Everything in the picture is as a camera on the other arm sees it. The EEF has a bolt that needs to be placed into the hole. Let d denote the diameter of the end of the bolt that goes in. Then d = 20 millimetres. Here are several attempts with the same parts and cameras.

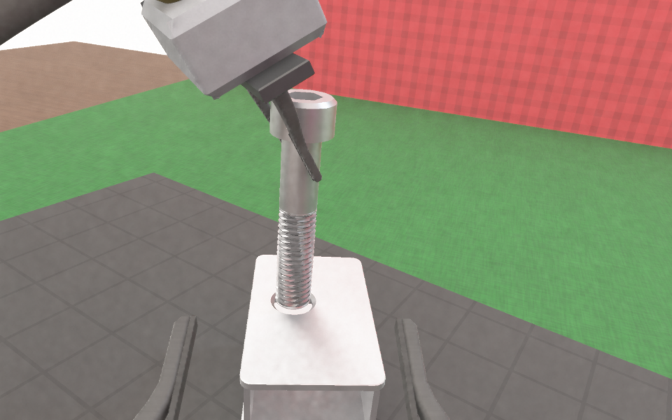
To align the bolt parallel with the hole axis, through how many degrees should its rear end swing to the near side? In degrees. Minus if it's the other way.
0.0
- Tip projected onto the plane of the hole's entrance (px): x=292, y=300

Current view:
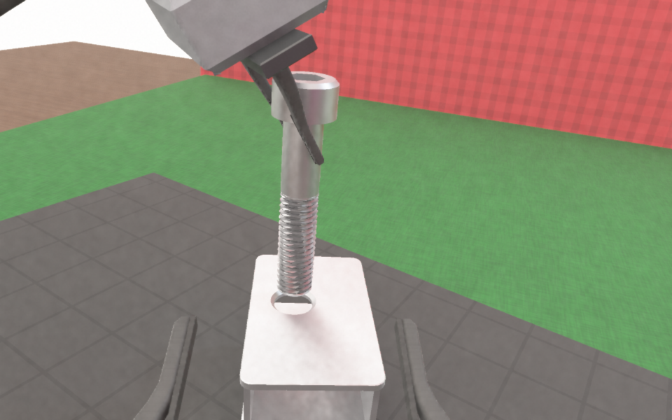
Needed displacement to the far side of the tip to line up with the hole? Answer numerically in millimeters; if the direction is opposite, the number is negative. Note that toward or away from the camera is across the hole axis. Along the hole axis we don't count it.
0.0
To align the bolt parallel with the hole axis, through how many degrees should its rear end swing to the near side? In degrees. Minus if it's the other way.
0.0
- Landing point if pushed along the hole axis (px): x=293, y=300

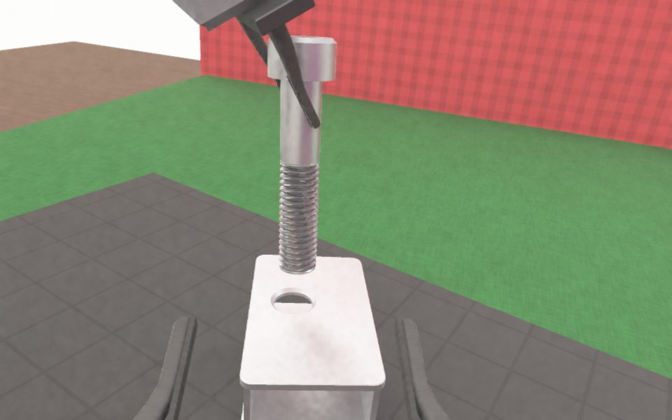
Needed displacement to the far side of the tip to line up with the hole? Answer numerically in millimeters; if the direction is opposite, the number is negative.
+7.0
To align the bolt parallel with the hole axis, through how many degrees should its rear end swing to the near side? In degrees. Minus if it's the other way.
+5.3
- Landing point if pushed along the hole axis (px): x=295, y=308

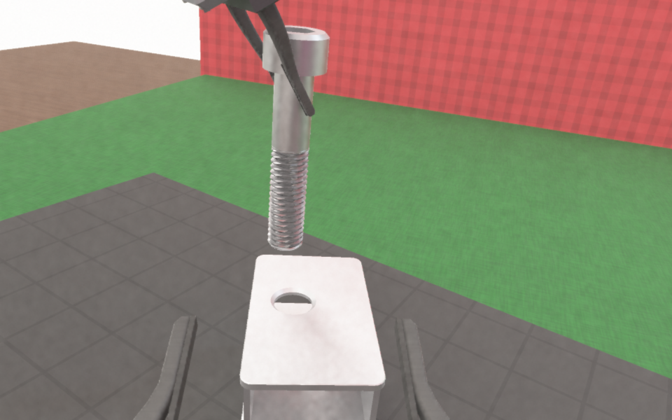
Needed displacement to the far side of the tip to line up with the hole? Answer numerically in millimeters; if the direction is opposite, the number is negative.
-16.6
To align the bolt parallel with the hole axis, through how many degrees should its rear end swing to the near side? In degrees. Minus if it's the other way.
-1.5
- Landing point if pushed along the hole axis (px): x=283, y=283

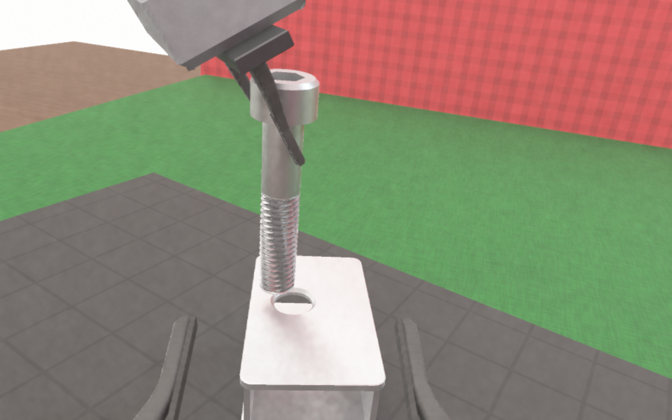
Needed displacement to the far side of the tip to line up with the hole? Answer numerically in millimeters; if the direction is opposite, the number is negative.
-0.7
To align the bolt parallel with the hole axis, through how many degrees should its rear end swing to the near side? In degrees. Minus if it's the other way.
-2.5
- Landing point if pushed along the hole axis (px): x=276, y=299

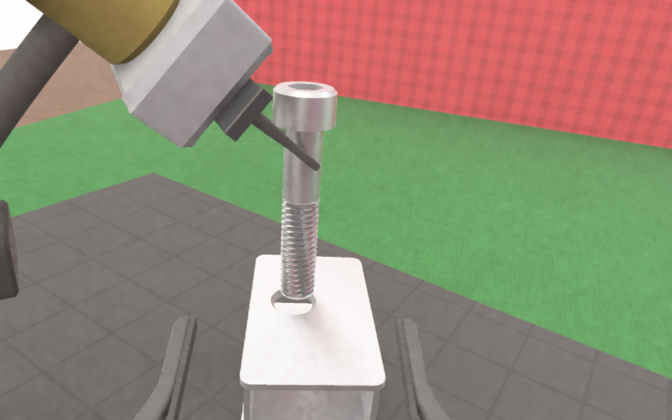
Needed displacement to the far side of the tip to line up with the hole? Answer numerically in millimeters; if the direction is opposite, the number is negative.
-5.4
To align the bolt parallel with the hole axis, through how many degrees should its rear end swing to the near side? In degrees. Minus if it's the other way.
+1.5
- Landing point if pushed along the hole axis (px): x=296, y=294

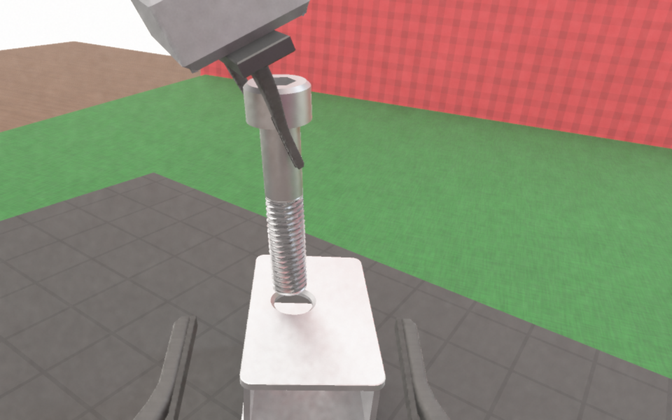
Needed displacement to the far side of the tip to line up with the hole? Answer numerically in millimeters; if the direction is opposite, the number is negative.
-3.9
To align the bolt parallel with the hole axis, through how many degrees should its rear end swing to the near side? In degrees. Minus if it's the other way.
-2.3
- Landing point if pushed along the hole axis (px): x=289, y=296

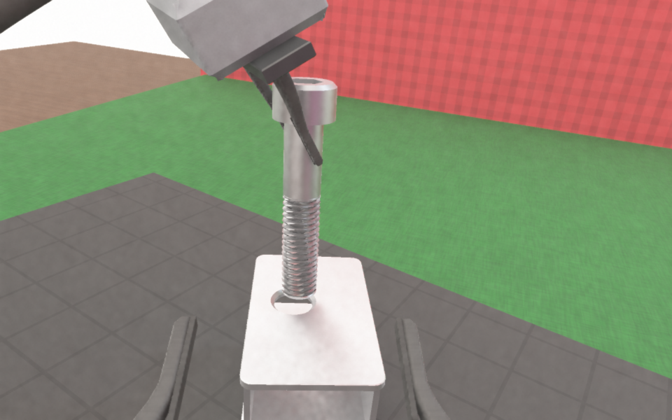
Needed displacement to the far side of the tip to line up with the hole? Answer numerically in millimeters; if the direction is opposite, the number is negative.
-1.2
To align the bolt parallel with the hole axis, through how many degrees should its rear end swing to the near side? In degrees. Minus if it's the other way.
+3.5
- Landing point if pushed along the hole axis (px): x=298, y=299
